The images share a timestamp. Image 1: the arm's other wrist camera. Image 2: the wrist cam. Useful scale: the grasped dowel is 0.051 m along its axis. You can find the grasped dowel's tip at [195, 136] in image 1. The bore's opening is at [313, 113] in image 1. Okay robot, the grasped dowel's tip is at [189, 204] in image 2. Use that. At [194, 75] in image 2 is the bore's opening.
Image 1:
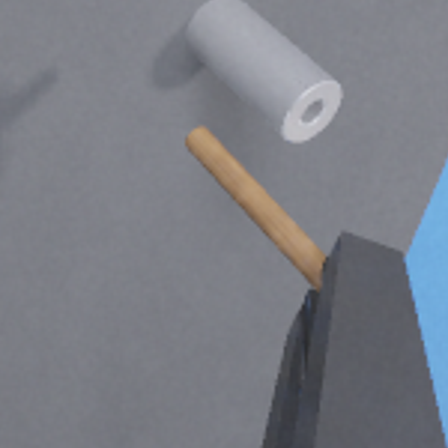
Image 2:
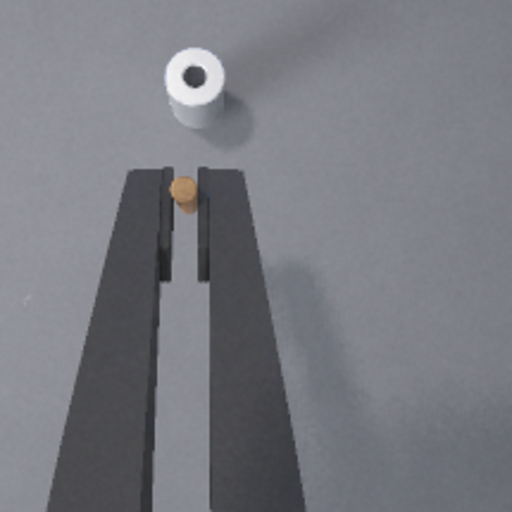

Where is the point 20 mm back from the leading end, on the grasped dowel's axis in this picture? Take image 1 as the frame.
[269, 216]
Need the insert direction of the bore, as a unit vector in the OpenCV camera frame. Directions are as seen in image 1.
[-0.67, -0.67, 0.32]
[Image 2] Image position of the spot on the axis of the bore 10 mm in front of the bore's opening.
[193, 65]
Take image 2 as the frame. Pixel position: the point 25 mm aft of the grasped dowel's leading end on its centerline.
[187, 198]
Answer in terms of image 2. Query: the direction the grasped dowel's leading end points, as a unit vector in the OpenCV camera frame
[0.00, 0.04, 1.00]
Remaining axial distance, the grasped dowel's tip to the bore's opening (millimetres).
1 mm
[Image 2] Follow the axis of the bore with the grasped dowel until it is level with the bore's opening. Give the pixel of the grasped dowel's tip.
[189, 205]
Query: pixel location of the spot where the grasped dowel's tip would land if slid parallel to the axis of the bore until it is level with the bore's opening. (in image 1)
[190, 131]
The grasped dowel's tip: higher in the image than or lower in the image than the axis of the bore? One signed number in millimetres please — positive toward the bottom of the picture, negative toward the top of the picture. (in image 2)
30
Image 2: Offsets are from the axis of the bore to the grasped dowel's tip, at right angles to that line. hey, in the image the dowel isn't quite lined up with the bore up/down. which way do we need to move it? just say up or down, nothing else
up
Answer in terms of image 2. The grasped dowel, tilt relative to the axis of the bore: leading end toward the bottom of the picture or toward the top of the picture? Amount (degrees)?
2° up
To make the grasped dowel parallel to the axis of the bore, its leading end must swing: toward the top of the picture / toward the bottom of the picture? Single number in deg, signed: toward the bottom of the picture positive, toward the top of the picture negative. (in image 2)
2
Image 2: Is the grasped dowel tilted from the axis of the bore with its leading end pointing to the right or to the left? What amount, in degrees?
1° left
